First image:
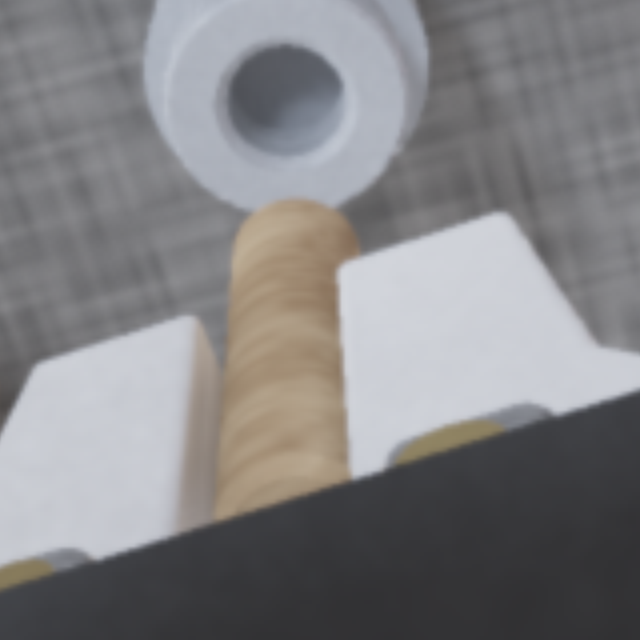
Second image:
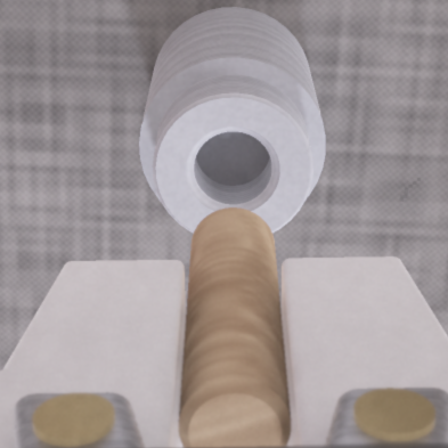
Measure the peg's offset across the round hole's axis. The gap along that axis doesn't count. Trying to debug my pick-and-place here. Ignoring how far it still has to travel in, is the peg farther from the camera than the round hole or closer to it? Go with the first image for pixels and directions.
Farther

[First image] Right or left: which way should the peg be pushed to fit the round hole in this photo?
It should be pushed to the left.

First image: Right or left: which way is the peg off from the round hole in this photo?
It's off to the right.

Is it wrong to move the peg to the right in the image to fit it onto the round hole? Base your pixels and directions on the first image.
Yes
